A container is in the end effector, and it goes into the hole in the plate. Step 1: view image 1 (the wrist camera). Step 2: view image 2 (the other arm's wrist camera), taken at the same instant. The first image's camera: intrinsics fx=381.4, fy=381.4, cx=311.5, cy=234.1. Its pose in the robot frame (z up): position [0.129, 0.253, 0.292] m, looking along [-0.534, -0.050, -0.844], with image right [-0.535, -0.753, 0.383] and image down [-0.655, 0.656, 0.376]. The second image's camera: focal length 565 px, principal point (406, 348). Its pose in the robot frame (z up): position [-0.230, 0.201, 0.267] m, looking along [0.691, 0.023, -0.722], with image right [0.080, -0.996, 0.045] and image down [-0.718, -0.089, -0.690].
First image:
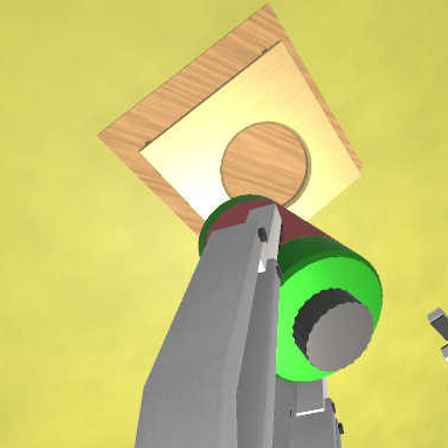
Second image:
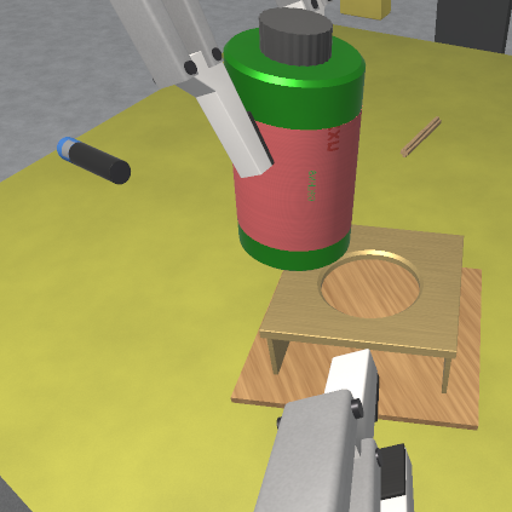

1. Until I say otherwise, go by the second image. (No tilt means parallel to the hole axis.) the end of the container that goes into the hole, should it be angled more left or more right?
right
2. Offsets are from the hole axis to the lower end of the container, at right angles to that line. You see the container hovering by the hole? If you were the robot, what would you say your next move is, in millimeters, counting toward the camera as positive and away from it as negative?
-3.9 mm
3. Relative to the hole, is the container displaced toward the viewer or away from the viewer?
Toward the viewer
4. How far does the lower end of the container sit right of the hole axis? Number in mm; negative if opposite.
-41.6
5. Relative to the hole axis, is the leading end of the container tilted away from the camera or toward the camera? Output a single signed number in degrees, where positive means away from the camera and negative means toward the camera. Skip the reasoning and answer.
2
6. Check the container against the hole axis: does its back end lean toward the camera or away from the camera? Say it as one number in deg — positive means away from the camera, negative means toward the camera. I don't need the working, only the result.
-2
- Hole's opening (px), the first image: (267, 170)
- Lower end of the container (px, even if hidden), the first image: (247, 241)
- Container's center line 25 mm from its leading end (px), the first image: (261, 255)
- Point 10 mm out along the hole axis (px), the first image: (272, 173)
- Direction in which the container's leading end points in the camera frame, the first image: [-0.46, -0.32, 0.83]
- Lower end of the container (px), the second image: (295, 238)
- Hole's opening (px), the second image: (370, 281)
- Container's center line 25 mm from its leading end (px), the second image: (295, 199)
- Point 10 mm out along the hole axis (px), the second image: (370, 268)
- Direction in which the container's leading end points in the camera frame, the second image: [-0.15, 0.67, 0.73]
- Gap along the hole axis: 36.4 mm
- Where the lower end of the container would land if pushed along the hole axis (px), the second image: (301, 289)
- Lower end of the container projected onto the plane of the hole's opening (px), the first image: (234, 220)
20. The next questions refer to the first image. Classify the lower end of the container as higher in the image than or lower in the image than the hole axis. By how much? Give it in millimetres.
33.0 mm lower
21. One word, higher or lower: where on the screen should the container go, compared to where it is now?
higher
